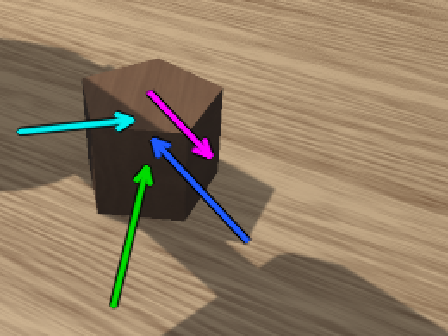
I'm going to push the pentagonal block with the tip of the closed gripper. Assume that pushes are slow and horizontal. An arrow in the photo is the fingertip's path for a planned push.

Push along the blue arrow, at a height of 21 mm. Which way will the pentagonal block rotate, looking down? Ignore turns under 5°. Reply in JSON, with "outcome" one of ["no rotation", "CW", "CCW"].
{"outcome": "no rotation"}
